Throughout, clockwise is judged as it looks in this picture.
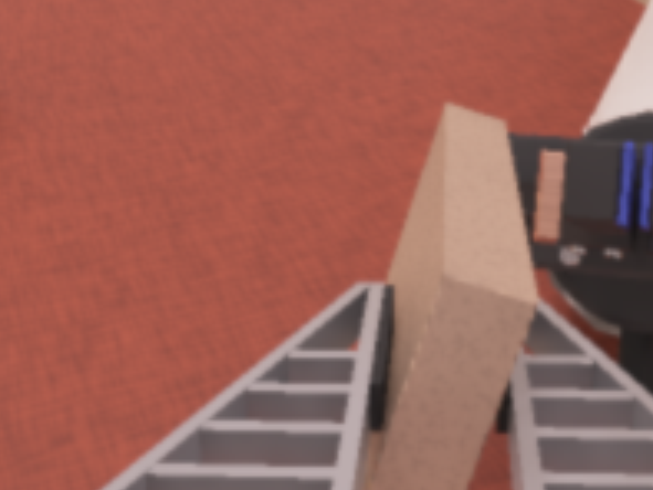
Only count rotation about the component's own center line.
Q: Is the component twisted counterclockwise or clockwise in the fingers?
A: clockwise

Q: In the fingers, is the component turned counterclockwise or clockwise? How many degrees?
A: 17 degrees clockwise
